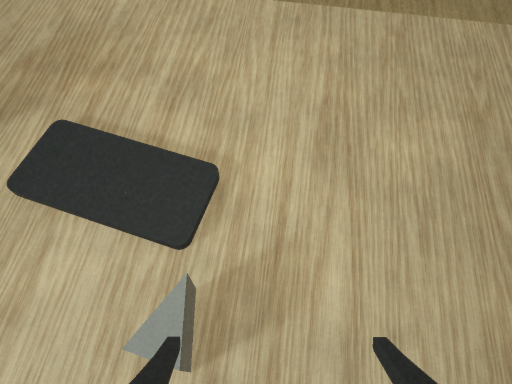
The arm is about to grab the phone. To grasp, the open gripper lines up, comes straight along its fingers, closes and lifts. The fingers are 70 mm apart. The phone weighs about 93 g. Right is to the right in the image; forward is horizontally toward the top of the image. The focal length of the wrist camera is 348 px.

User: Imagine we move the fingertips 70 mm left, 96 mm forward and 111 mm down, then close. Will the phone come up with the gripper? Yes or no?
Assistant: No

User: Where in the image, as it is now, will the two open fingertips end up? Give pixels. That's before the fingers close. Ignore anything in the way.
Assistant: (127, 220) and (218, 221)

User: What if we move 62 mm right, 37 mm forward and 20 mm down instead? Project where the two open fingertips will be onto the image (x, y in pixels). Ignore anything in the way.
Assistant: (329, 260) and (478, 260)

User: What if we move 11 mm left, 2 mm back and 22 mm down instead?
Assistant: (162, 352) and (331, 352)

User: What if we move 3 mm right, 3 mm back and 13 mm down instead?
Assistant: (193, 352) and (370, 352)

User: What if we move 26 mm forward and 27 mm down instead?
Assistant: (196, 287) and (345, 287)
